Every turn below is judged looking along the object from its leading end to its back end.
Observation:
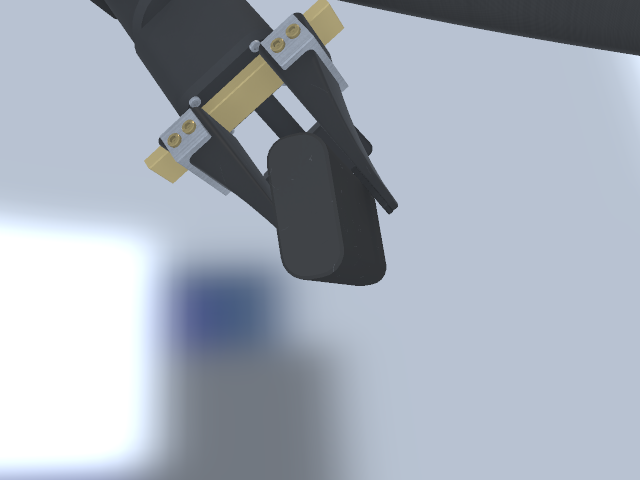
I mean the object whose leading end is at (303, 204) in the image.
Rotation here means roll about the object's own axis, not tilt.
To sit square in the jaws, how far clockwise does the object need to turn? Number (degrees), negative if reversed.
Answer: -30
